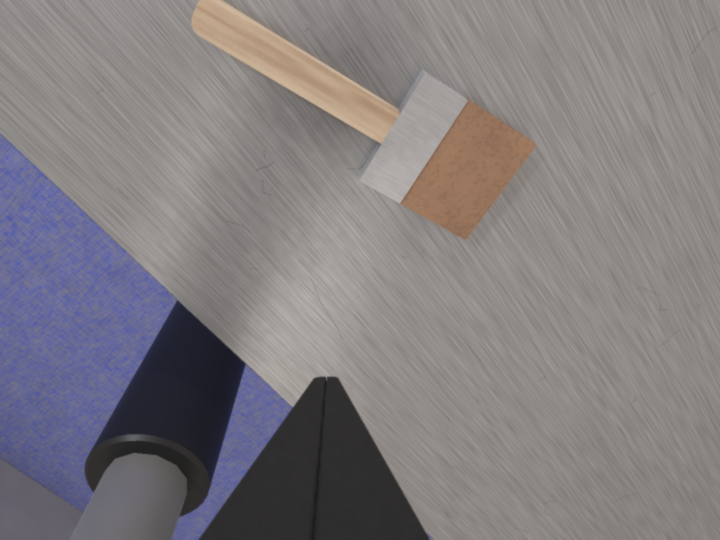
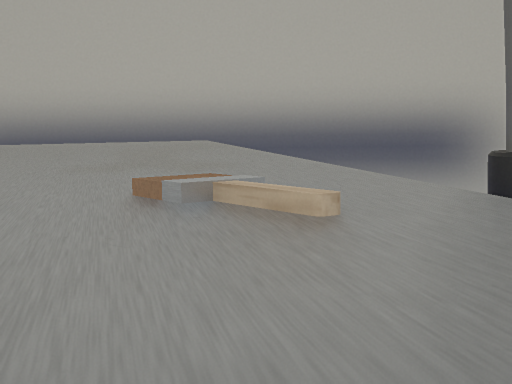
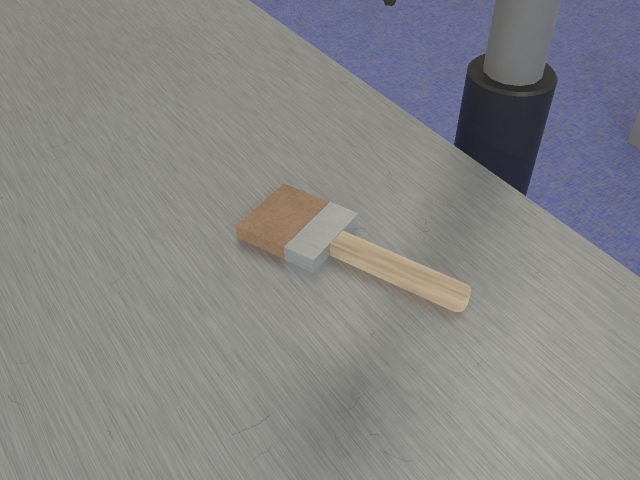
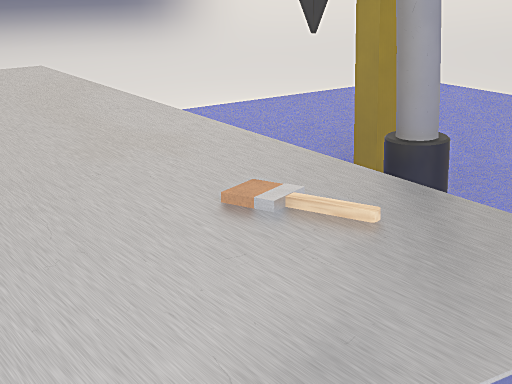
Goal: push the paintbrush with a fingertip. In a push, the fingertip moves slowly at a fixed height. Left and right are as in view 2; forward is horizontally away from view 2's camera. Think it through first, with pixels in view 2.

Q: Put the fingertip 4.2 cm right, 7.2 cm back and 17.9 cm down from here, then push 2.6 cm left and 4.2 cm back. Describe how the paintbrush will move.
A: Center of mass: (220, 189)
Path: (353, 199) to (313, 208)
Looking along the push, its line passes 10.2 cm left of the center of mass.
Pushing on the left turns it clockwise.
Answer: It slides, and turns clockwise by about 10° (seen from above).
